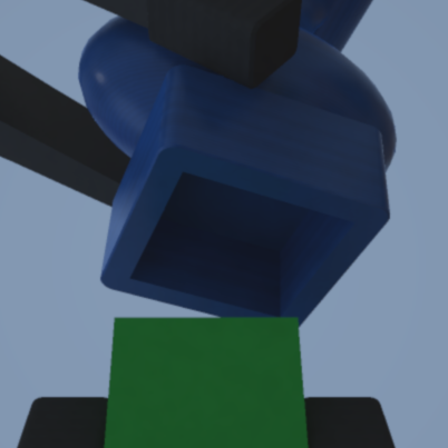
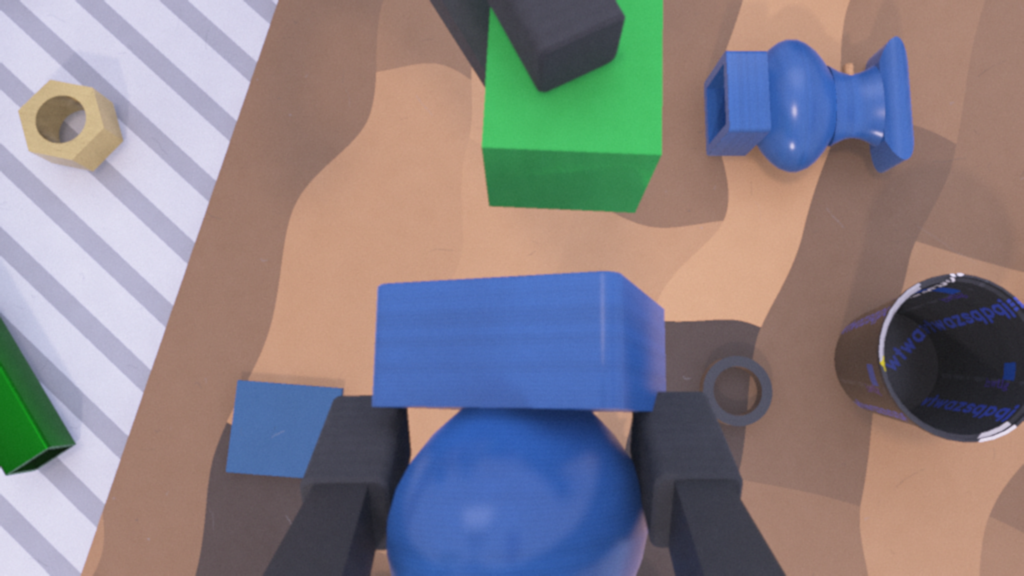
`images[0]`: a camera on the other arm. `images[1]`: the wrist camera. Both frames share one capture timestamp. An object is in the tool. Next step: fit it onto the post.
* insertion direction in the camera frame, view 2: [0.05, -0.97, 0.22]
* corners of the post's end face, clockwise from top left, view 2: [481, 147], [661, 154], [635, 213], [488, 206]
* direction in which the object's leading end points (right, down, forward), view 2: [0.02, -0.98, 0.17]
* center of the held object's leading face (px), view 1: [236, 252]
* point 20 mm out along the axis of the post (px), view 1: [206, 251]

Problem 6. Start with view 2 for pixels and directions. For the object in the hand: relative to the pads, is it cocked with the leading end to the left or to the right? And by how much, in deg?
2 deg right
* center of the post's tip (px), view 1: [206, 363]
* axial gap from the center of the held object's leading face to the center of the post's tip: 16.6 mm

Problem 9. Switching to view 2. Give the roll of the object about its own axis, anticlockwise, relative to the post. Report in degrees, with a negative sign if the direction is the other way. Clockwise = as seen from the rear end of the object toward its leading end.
+20

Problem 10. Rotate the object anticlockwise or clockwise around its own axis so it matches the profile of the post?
clockwise
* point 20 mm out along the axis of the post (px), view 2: [561, 315]

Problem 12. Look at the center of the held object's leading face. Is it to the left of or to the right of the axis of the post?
left

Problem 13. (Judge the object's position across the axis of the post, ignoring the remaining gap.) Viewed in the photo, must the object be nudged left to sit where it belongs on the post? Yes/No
No

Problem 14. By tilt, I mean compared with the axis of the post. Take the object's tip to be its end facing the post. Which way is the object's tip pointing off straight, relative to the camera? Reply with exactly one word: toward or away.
toward

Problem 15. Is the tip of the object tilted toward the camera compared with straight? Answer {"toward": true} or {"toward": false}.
{"toward": true}
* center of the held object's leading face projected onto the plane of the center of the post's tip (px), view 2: [536, 192]

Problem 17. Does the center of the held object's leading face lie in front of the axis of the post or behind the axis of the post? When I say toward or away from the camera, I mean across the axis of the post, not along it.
behind

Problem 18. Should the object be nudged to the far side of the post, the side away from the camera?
No
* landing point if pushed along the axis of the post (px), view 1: [239, 347]

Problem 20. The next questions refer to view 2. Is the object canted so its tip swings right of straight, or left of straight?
Left

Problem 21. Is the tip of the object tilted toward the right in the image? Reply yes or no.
no
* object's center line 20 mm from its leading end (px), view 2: [529, 433]

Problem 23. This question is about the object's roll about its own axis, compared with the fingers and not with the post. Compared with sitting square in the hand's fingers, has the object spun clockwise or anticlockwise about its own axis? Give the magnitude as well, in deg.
20 deg anticlockwise
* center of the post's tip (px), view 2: [566, 183]
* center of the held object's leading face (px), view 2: [531, 297]
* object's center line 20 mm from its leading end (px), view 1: [240, 158]

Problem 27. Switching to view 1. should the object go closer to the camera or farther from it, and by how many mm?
farther from the camera, 4.2 mm
